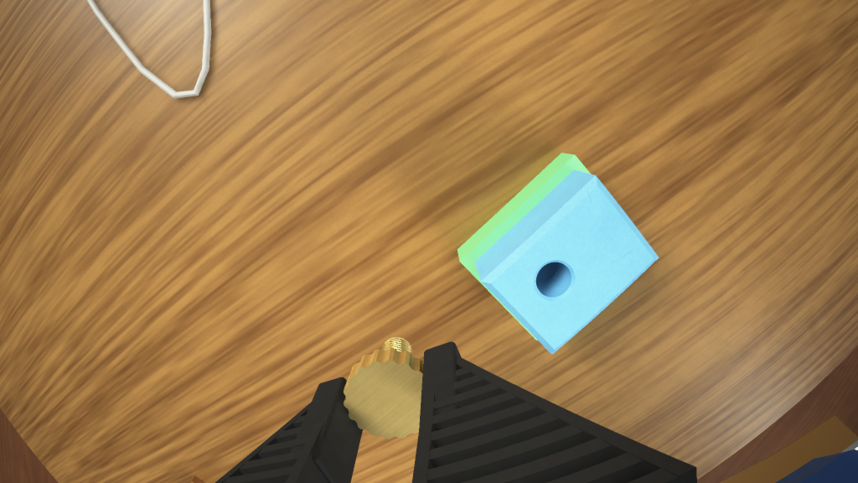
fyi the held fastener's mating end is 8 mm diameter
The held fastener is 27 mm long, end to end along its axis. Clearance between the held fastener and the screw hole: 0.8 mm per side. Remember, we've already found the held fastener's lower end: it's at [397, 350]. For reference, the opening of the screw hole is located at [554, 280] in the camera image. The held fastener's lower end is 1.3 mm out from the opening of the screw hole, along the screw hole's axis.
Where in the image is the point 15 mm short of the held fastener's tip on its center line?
[393, 376]

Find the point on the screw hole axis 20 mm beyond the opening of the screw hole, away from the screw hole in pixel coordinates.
[577, 309]

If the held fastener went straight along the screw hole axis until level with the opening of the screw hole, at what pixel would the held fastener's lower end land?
[397, 348]

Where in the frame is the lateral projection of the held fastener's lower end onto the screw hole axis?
[555, 282]

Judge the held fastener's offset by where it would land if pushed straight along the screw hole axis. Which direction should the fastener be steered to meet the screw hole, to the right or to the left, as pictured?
It should be steered to the right.

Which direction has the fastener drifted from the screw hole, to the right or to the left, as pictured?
It has drifted to the left.

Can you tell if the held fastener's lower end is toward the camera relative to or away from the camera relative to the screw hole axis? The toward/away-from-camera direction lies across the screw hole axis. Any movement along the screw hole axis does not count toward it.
Away

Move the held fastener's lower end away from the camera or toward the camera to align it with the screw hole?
Toward

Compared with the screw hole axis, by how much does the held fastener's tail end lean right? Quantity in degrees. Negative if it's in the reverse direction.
+1

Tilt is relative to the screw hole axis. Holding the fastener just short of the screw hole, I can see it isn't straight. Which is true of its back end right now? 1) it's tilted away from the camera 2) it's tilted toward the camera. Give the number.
2

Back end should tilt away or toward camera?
away
